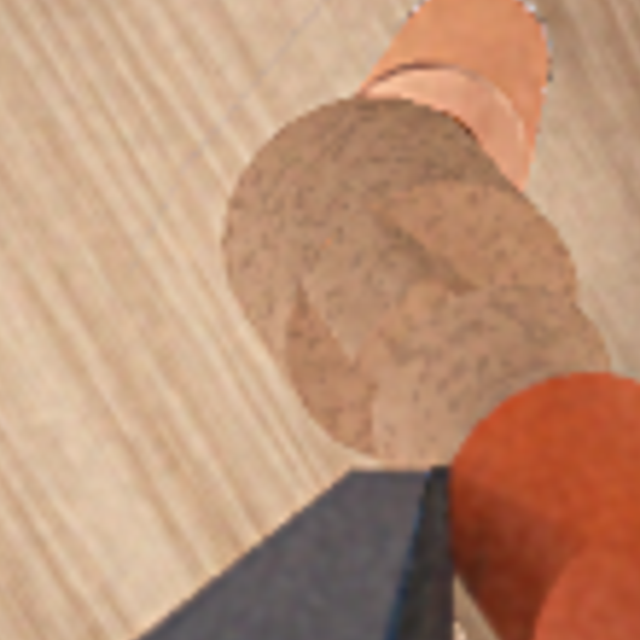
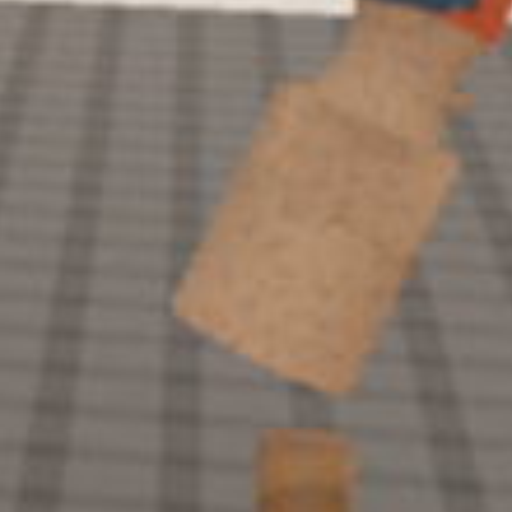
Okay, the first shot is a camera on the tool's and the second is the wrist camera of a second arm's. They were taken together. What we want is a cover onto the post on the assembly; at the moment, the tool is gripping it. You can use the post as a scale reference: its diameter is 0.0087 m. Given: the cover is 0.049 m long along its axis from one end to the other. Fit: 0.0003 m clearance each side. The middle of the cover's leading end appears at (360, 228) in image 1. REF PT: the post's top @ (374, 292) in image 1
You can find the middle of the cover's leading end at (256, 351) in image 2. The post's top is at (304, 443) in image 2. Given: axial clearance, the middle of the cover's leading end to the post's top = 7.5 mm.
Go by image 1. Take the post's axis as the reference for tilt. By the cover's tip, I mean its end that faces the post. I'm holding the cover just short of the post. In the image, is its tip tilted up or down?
Up
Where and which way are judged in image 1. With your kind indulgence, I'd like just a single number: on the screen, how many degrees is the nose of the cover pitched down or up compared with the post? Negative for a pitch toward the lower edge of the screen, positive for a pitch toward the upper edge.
+13°
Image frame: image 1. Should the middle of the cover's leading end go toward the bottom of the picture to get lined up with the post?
yes
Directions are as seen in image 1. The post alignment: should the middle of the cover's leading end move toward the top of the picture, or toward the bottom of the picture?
down
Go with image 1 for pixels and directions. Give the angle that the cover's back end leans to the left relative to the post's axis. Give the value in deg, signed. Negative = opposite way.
-22
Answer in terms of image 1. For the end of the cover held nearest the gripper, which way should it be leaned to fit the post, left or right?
left
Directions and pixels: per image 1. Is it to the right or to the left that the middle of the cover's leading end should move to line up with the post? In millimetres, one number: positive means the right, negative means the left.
0.1
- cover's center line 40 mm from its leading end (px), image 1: (600, 537)
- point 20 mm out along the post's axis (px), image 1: (344, 362)
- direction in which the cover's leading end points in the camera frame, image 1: [-0.36, -0.42, 0.83]
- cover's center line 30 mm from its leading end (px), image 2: (396, 67)
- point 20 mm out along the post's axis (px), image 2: (311, 234)
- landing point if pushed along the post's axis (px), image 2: (253, 427)
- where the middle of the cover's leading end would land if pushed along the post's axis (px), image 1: (371, 207)
